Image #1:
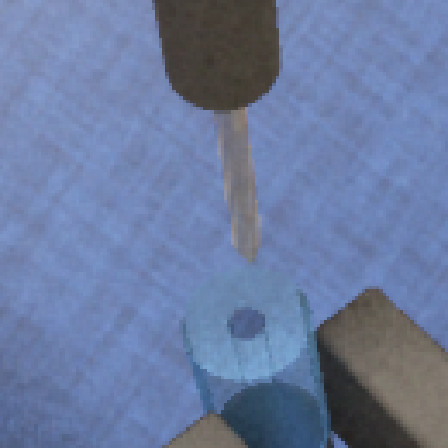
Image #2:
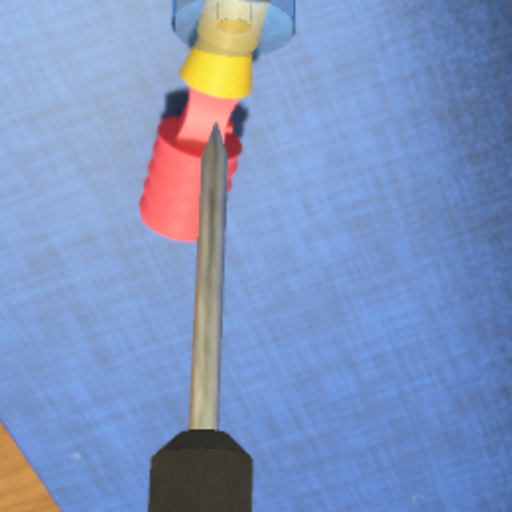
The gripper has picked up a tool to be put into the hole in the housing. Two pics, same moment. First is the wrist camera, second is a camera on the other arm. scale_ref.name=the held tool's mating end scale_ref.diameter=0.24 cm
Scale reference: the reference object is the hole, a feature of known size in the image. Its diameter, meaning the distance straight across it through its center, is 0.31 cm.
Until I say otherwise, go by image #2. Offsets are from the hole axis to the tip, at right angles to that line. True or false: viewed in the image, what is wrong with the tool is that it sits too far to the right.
False
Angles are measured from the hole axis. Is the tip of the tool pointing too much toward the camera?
No
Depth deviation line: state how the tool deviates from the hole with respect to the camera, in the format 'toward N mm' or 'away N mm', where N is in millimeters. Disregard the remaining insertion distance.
toward 1 mm
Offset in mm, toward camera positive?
1 mm
